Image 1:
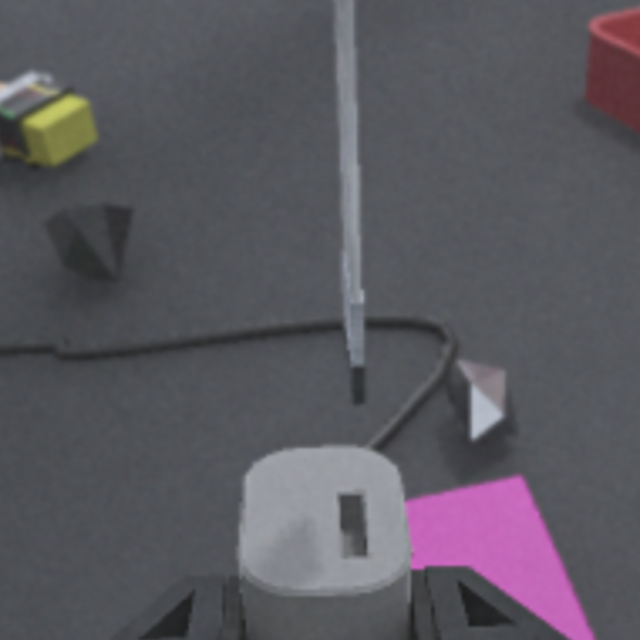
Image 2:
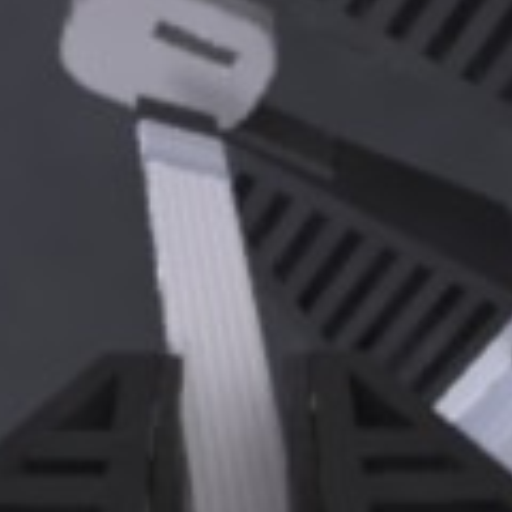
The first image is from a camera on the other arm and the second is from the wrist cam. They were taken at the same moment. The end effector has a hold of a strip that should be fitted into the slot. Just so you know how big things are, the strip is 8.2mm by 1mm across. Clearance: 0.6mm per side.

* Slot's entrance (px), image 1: (352, 523)
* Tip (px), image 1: (354, 374)
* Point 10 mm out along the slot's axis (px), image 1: (351, 430)
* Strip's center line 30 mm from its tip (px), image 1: (344, 30)
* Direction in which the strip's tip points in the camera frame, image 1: [0.05, 0.68, 0.73]
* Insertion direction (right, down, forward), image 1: [0.05, 0.78, 0.62]
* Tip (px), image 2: (176, 108)
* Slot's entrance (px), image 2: (196, 46)
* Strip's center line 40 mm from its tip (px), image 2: (232, 439)
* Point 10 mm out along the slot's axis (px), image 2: (194, 96)
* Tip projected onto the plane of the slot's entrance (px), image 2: (180, 35)
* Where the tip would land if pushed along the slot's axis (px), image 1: (356, 508)
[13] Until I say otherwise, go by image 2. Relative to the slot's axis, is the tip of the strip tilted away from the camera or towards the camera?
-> Towards
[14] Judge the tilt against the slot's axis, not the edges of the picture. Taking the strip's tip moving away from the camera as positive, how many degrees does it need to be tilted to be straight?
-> 4°
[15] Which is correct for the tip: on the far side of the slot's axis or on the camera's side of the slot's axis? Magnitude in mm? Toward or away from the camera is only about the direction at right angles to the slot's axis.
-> Camera's side, 1 mm
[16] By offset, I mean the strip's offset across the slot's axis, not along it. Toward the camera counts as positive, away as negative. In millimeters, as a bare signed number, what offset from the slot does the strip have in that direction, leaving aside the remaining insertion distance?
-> 1
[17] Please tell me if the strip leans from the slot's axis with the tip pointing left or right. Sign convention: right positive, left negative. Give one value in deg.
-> -8
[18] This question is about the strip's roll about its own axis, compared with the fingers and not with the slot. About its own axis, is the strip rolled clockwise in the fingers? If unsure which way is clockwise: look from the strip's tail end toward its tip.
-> Yes
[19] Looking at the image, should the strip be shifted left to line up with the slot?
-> No
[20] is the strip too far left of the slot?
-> yes
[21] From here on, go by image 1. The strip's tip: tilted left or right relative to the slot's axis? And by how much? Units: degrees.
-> 0 degrees
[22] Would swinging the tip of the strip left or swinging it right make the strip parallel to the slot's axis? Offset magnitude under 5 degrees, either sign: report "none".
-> none
